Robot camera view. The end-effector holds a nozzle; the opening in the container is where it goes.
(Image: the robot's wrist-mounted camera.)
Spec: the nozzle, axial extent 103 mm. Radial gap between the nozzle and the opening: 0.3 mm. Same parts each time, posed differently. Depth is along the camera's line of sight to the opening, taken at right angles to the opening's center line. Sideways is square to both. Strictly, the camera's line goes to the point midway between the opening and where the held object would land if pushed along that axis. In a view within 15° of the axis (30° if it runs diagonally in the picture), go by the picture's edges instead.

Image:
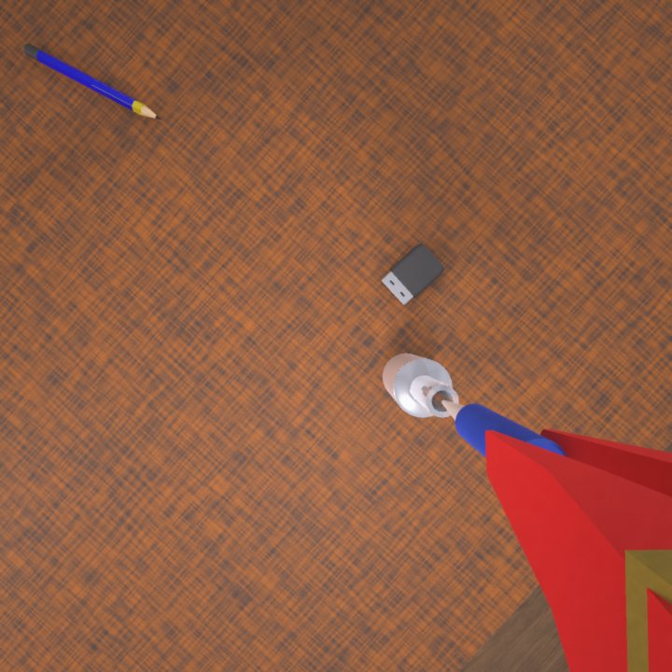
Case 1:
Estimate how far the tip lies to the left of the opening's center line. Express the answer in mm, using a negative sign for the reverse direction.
0.0
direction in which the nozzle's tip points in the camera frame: [0.02, 0.00, 1.00]

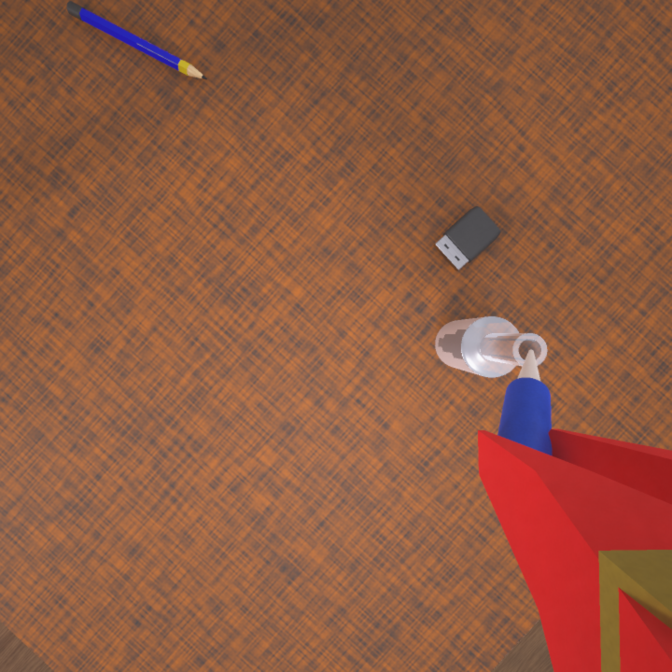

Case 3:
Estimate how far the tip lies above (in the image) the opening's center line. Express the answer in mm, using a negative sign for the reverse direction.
-0.7
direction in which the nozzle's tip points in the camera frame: [0.47, -0.34, 0.82]

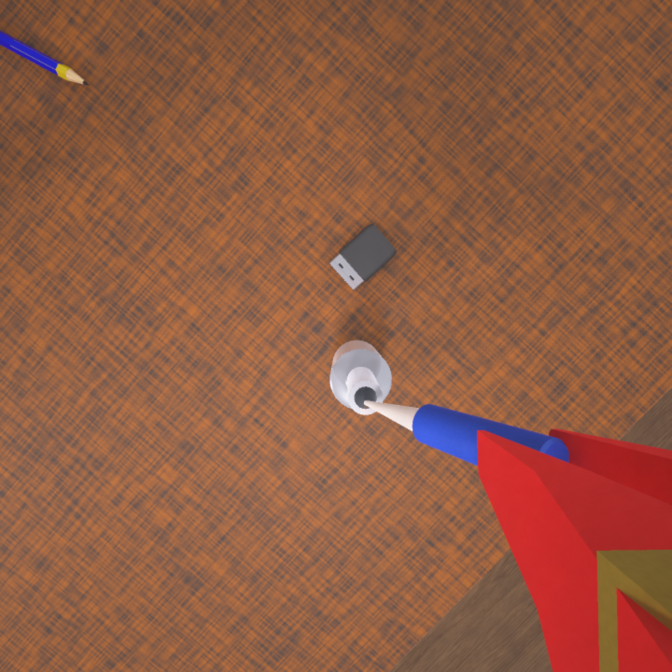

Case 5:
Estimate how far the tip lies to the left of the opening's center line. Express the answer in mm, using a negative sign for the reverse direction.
0.0
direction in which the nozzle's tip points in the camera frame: [-0.47, -0.02, 0.88]

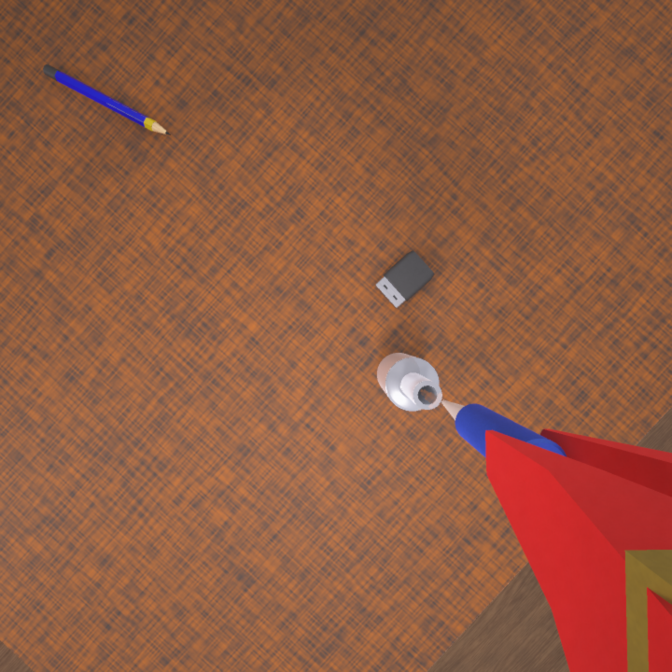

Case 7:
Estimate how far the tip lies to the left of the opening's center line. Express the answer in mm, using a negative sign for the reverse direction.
-2.9
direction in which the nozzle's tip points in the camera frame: [0.02, 0.00, 1.00]

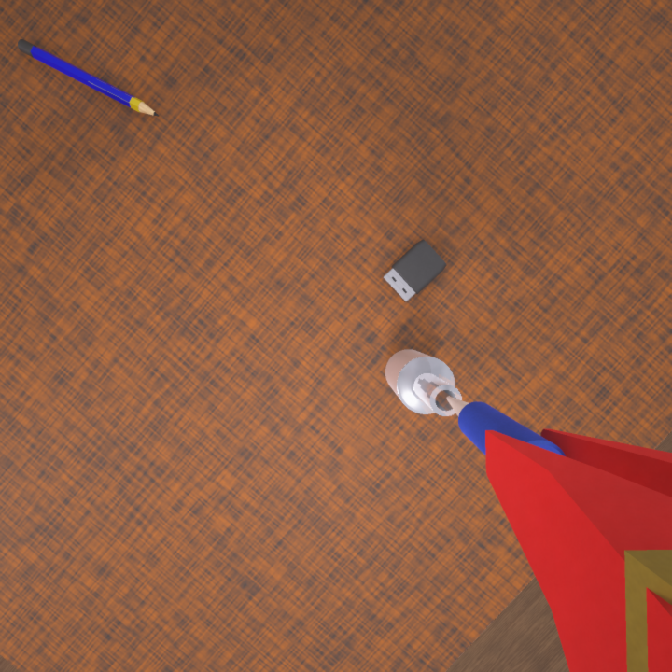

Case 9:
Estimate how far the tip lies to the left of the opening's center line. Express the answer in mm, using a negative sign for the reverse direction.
0.3
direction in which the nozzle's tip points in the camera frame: [0.05, -0.03, 1.00]

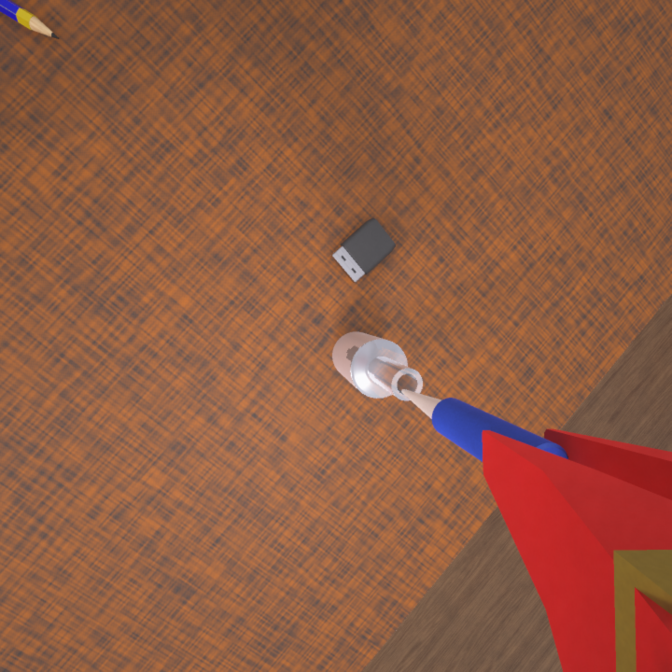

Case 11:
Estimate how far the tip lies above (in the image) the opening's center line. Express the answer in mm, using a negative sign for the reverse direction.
-4.3
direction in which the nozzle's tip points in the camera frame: [-0.23, -0.08, 0.97]
